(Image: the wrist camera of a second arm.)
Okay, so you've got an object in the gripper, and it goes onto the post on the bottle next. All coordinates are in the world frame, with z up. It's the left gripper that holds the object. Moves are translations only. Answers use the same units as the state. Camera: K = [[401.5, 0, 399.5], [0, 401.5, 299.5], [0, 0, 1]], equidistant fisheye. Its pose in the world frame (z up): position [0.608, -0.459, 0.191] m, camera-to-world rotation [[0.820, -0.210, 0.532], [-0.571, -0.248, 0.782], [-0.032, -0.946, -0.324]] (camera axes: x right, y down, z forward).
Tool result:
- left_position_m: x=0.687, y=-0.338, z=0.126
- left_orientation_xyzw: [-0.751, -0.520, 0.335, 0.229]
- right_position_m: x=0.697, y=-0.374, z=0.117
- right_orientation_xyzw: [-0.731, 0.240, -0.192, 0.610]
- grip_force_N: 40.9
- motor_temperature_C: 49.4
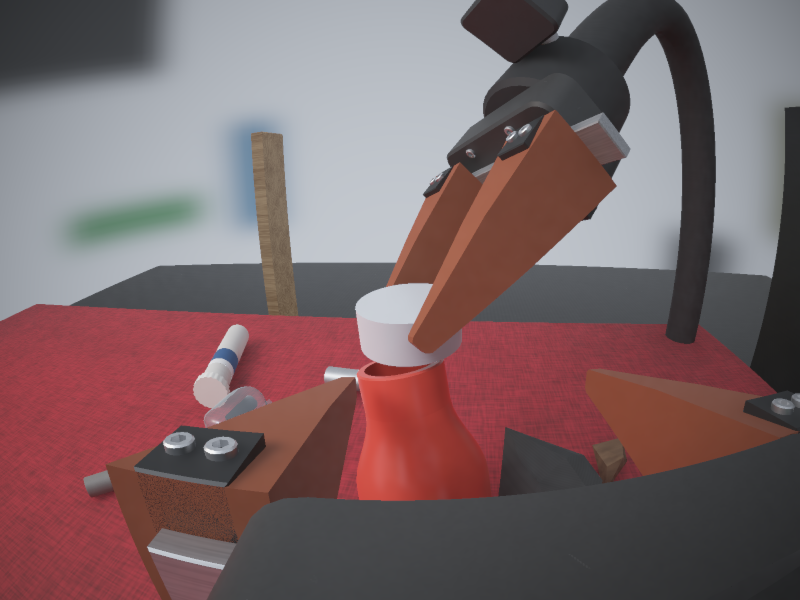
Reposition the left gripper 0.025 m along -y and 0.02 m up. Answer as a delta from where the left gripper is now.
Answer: x=0.000, y=-0.025, z=0.020
